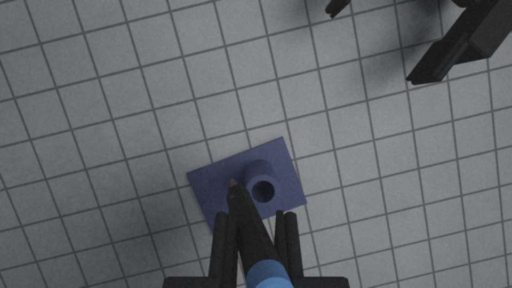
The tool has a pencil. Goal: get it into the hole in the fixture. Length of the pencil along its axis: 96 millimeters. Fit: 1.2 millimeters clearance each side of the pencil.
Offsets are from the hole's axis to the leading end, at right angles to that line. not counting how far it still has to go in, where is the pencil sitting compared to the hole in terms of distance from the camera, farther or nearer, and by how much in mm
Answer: nearer, 10 mm
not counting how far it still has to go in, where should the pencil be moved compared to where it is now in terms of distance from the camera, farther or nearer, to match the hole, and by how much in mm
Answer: farther, 10 mm
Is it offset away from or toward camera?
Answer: Toward
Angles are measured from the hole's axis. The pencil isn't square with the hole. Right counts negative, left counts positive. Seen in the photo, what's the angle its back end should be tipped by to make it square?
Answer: 8°
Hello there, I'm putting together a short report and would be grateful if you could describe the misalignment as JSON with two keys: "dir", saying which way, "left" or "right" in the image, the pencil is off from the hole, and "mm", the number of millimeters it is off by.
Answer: {"dir": "left", "mm": 17}
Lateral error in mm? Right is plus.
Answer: -17 mm
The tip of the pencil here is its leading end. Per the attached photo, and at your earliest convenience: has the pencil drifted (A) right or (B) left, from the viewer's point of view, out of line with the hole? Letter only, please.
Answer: B
